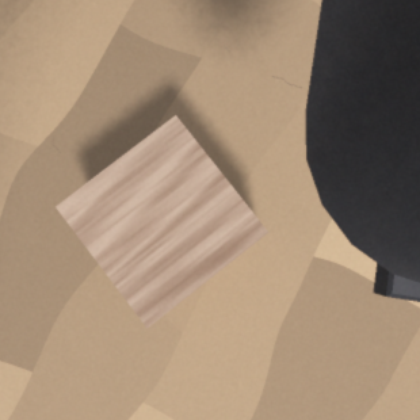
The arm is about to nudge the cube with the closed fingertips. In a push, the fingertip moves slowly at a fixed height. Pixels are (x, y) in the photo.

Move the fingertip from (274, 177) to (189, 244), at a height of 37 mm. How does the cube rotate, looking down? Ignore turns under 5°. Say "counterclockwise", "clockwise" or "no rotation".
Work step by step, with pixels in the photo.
In the photo, it goes mostly left.
The center of mass is at (171, 223).
The push's line passes below the center of mass.
Pushing left, below the center of mass, turns it clockwise.
Answer: clockwise
